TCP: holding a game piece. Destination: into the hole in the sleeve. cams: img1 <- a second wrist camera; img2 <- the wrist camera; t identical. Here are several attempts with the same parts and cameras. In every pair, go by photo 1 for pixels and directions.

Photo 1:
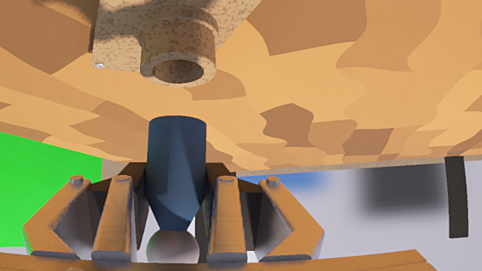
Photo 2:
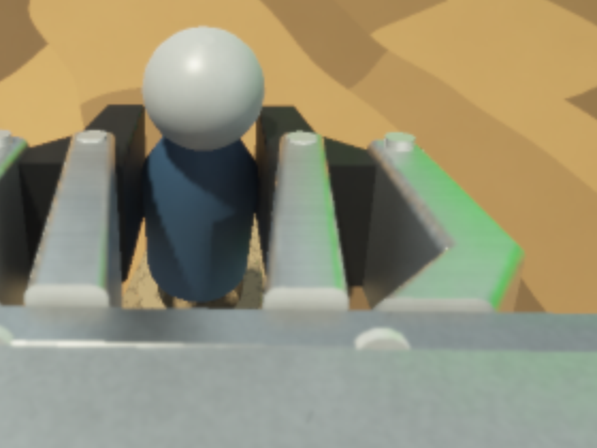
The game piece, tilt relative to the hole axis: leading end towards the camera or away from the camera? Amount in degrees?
3° towards
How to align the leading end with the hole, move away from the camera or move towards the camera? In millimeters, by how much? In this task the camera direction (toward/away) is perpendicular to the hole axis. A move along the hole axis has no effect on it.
9 mm away
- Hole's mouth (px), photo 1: (178, 72)

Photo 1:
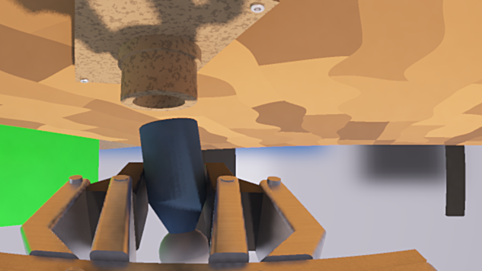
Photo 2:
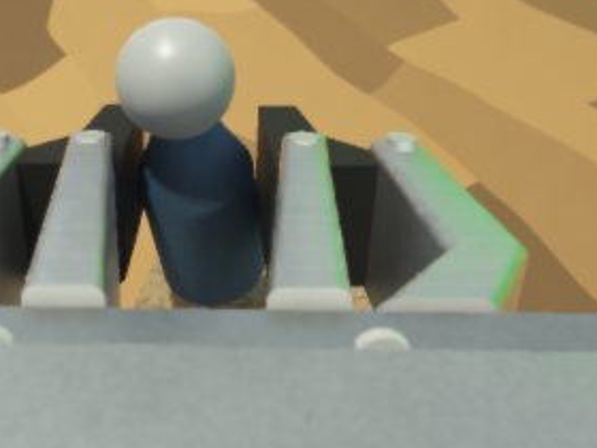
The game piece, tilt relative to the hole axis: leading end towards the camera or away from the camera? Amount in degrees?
0°
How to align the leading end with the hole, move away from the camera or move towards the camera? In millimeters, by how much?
16 mm away
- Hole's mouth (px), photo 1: (158, 102)
